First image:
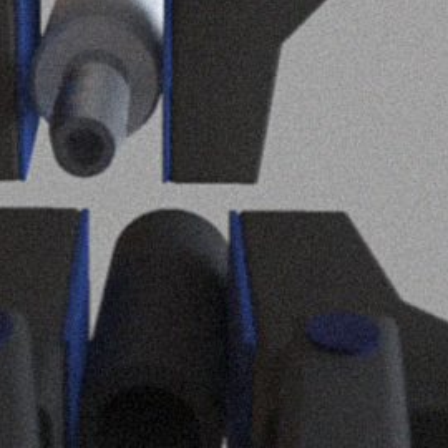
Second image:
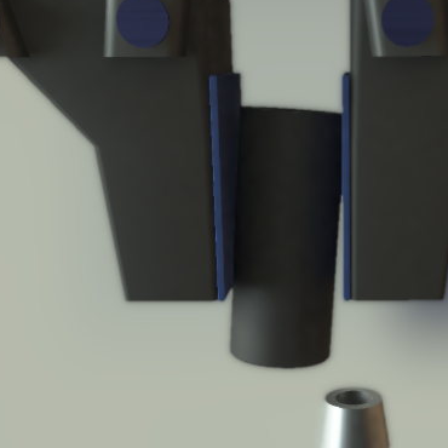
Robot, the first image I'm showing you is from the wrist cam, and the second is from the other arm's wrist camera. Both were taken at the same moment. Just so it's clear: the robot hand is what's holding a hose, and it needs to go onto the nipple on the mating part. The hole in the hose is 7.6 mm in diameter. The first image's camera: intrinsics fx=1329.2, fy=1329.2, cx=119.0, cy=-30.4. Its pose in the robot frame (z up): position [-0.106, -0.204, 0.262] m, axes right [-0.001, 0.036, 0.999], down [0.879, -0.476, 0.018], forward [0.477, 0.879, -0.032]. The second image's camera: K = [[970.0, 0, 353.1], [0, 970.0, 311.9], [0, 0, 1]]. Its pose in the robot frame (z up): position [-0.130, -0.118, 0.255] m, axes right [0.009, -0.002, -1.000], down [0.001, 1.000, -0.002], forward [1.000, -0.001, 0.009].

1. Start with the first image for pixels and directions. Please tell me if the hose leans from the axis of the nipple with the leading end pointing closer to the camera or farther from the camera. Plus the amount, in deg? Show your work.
If it were straight, the hose would be seen about 23° from end-on
It's seen about 27° from end-on
Its back end leans 27 - 23 = 4° farther from the camera, so its leading end points closer to the camera
Answer: 4° closer

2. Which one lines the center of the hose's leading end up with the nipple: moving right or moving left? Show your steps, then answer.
Leading end at (172, 262), nipple at (84, 147)
Gap along the axis ≈ 0.7 mm
Pushed straight on, it lands at (172, 259)
Its miss has a component of 95.8 px right
Scale that way ≈ 11.34 px/mm
Offset = 95.8 / 11.34 = 8.4 mm
Answer: left

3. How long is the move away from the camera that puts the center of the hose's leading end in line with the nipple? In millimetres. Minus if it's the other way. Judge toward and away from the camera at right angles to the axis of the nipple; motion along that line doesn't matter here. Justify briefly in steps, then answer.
The first image: leading end at (172, 262), nipple at (84, 147)
The second image: leading end at (280, 354), nipple at (353, 397)
Let g be the gap along the axis, d the offset away from the first image's camera, and s the offset to the right in the first image
s ≈ 8.5 mm
In the first image it looks 8.5 mm out along the axis: 0.32 g + 0.94 d - 0.11 s = 8.5
In the second image it looks 4.6 mm out along the axis: 0.92 g + 0.38 d + 0.02 s = 4.6
Solving: g = 0.8 mm, d = 9.8 mm
Answer: -9.8

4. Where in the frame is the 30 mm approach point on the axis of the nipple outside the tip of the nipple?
(57, 294)

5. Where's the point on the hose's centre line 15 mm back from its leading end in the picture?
(159, 352)

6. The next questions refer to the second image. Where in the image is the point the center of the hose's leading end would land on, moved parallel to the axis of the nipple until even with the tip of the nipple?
(280, 360)

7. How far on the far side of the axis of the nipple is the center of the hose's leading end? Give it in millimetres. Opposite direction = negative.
10.6
